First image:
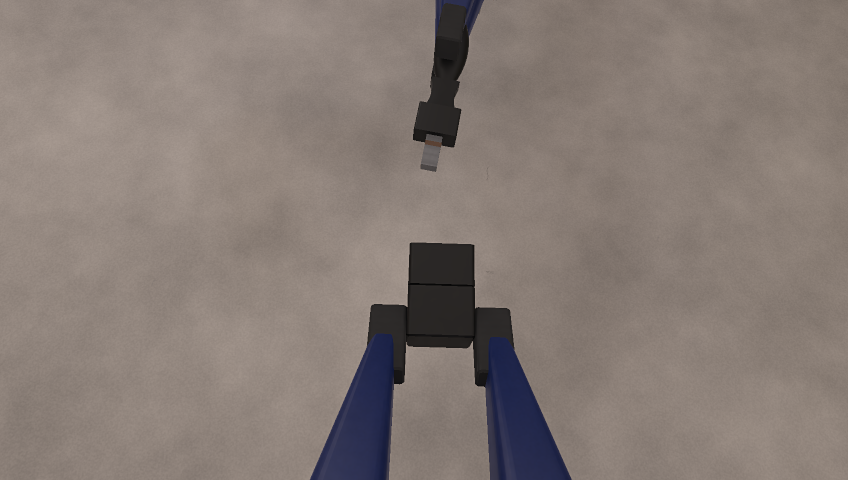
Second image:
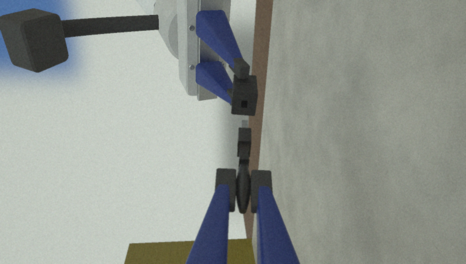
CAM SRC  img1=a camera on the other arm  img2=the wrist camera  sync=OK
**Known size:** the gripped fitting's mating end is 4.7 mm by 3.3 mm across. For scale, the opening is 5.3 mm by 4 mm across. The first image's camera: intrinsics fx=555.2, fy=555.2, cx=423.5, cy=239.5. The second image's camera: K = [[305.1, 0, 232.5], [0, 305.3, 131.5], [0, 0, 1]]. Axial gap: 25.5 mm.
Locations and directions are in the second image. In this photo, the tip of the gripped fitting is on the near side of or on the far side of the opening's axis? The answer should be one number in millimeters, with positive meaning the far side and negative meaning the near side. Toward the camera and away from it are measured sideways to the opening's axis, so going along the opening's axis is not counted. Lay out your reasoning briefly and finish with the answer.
The second image: leading end at [244, 122], opening at [244, 104]
The first image: leading end at [428, 167], opening at [440, 253]
Let g be the gap along the axis, d the offset away from the second image's camera, and s the offset to the right in the second image
s ≈ 0.0 mm
In the second image it looks 10.3 mm out along the axis: 0.53 g + 0.85 d = 10.3
In the first image it looks 24.3 mm out along the axis: 0.94 g - 0.05 d - 0.33 s = 24.3
Solving: g = 25.6 mm, d = -3.9 mm
So: -3.9
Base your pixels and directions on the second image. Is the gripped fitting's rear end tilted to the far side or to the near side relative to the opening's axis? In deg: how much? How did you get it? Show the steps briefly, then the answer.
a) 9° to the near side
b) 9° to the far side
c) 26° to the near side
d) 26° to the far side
Leading end at [244, 122]
50 mm back along its center line: [242, 202]
If it were straight, that would be at [245, 192]
The difference has a component of 11.4 px to the far side
At about 1.54 px/mm, that's 11.4 / 1.54 = 7.4 mm
Its rear end leans asin(7.4 / 50) = 9° that way, so its leading end points to the near side
So: b
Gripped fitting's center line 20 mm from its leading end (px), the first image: [440, 109]
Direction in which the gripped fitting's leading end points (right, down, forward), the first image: [-0.18, 0.92, -0.35]
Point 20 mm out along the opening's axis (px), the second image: [244, 122]
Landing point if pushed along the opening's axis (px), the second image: [244, 98]
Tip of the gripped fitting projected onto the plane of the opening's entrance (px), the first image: [426, 252]
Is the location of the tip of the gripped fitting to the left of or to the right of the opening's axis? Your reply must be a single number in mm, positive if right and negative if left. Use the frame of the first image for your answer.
-3.9
